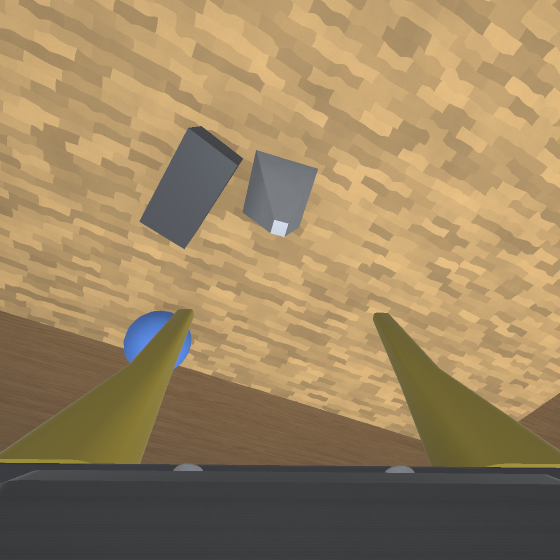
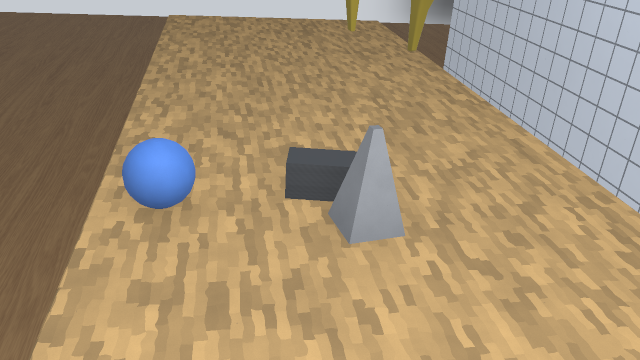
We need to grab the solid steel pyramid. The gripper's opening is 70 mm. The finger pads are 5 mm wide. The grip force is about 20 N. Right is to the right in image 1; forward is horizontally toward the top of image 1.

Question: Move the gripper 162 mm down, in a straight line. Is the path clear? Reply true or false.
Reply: false

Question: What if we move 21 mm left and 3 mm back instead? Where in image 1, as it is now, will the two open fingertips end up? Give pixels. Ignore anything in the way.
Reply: (141, 319) and (319, 322)

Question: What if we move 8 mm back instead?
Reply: (196, 329) and (369, 332)

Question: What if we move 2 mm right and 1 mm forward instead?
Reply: (199, 312) and (379, 315)

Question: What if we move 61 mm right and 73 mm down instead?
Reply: (325, 241) and (438, 243)

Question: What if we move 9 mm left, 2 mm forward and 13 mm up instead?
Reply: (157, 331) and (359, 334)

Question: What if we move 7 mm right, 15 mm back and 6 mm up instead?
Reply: (212, 353) and (388, 355)

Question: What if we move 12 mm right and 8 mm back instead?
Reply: (226, 329) and (399, 332)

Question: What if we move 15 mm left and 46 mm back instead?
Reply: (177, 393) and (326, 395)
